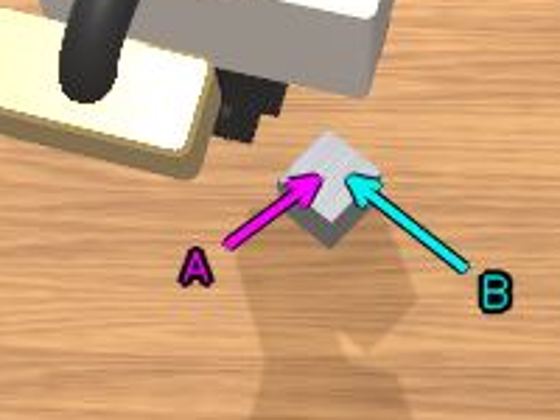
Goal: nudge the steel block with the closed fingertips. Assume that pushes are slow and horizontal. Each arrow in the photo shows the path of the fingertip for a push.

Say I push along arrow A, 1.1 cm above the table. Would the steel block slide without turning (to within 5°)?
No
